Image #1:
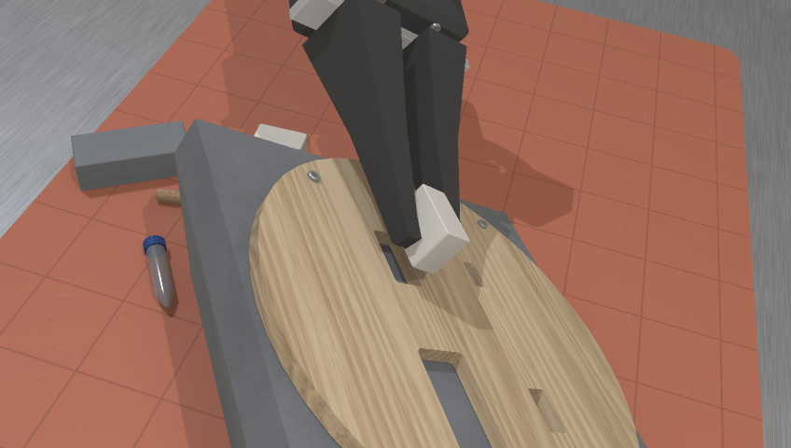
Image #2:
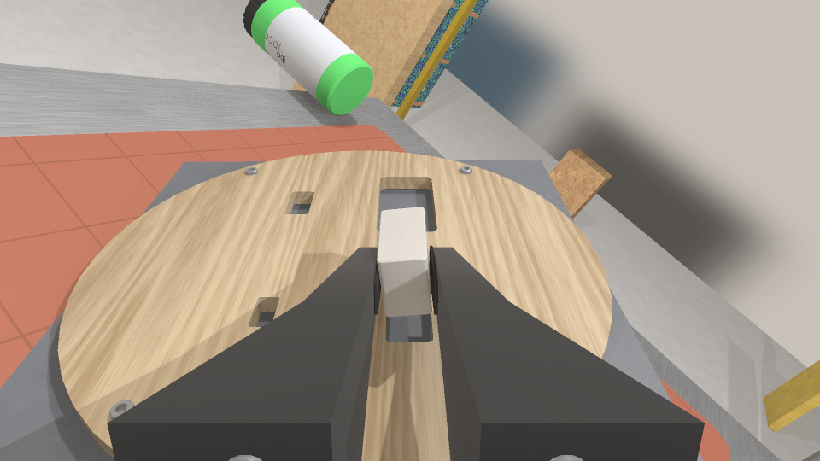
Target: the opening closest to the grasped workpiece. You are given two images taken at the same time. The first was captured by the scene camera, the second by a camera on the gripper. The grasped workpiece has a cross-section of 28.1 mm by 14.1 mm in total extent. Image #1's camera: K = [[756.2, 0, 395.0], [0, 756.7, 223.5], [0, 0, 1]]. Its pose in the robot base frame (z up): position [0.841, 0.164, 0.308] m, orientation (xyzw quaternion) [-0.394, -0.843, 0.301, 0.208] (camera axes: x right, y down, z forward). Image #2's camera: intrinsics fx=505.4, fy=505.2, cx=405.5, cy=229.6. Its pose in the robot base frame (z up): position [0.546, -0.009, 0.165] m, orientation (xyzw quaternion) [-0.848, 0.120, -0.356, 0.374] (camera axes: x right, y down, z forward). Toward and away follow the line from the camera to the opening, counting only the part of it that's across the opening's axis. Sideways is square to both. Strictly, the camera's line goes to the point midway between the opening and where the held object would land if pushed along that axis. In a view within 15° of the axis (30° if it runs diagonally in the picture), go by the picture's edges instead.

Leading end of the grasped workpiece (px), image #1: (411, 245)
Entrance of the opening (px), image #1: (397, 257)
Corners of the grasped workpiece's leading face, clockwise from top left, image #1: (388, 216), (411, 225), (435, 275), (412, 267)
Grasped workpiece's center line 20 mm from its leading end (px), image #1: (444, 213)
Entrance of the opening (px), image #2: (408, 310)
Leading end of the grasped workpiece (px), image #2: (408, 286)
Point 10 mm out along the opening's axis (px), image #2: (408, 286)
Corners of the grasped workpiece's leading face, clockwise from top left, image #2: (388, 261), (428, 258), (432, 314), (385, 318)
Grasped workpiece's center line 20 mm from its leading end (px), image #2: (402, 234)
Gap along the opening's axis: 9 mm
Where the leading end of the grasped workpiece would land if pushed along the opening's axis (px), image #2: (408, 307)
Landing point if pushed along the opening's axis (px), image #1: (398, 260)
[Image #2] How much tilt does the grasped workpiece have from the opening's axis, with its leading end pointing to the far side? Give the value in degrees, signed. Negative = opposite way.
0.2
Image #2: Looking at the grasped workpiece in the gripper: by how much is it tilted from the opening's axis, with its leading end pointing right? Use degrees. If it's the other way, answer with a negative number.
5.8
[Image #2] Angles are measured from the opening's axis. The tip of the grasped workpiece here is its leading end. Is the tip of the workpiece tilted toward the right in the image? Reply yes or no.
yes
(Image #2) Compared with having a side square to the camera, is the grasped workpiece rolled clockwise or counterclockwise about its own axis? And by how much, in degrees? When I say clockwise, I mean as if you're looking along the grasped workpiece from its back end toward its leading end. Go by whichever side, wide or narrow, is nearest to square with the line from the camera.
Clockwise, 4.4°
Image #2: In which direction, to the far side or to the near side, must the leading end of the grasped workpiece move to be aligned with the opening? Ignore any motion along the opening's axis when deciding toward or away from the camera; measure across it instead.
Near side
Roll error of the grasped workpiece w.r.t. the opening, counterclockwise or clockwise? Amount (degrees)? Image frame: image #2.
Clockwise, 0.6°
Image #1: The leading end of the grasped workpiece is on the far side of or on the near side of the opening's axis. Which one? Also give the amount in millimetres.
Near side, 1 mm
